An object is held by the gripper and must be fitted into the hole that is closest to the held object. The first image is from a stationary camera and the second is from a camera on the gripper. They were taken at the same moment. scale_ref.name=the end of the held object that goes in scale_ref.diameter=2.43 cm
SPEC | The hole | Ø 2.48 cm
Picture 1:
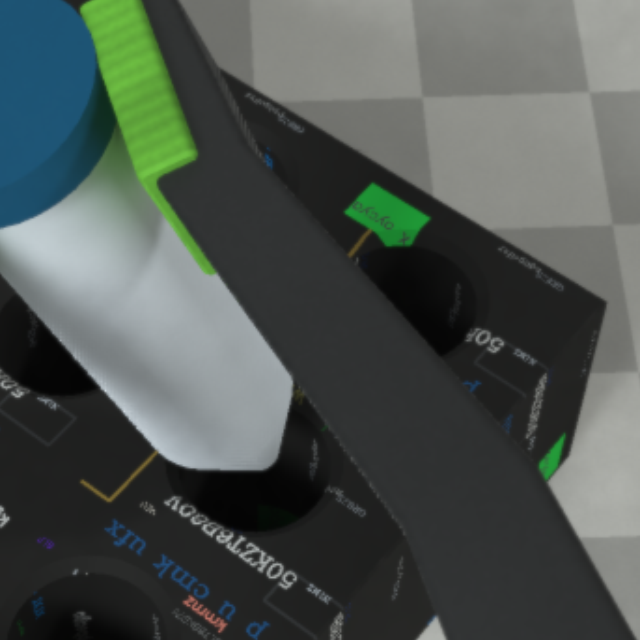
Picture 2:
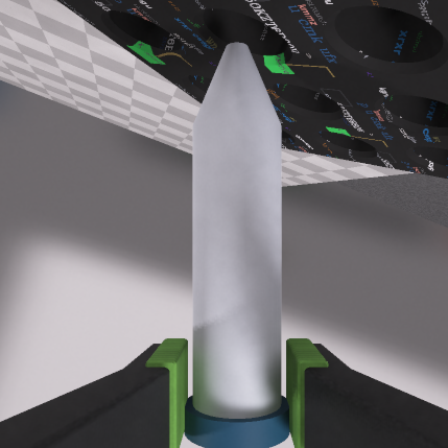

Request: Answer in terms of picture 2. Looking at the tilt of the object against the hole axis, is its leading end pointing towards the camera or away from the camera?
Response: Away

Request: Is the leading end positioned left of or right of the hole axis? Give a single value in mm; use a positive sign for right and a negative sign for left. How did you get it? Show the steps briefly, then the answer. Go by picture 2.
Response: Leading end at (237,47), hole at (242,39)
Gap along the axis ≈ 2.9 mm
Pushed straight in, it lands at (240,37)
Its miss has a component of 3.1 px left
Scale that way ≈ 3.65 px/mm
Offset = 3.1 / 3.65 = 0.8 mm
So: -0.8

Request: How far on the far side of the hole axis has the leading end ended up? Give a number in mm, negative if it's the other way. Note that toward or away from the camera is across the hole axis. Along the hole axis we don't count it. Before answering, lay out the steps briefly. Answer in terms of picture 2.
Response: Picture 2: leading end at (237,47), hole at (242,39)
Picture 1: leading end at (260,452), hole at (254,458)
Let g be the gap along the axis, d the offset away from picture 2's camera, and s the offset to the right in picture 2
s ≈ -0.9 mm
In picture 2 it looks 2.4 mm out along the axis: 0.93 g + 0.38 d = 2.4
In picture 1 it looks 0.9 mm out along the axis: 0.51 g + 0.85 d - 0.13 s = 0.9
Solving: g = 2.9 mm, d = -0.8 mm
So: -0.8

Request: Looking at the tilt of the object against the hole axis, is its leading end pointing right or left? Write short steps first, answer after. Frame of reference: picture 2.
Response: Leading end at (237,47)
50 mm back along its center line: (237,228)
If it were straight, that would be at (178,218)
The difference has a component of 58.3 px right
At about 3.62 px/mm, that's 58.3 / 3.62 = 16.1 mm
Its tail end leans asin(16.1 / 50) = 19° that way, so its leading end points left
So: Left

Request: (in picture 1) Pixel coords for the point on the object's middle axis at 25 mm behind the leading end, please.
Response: (208,386)

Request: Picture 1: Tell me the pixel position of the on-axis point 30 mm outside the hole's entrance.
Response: (253,355)

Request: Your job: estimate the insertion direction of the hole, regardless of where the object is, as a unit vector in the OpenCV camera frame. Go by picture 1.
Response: [0.01, 0.56, 0.83]

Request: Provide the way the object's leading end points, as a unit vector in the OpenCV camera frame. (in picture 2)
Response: [0.00, -1.00, 0.00]

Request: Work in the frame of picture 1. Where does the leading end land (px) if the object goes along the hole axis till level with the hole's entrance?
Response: (260,462)

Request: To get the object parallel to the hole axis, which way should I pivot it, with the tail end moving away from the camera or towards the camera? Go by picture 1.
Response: Away
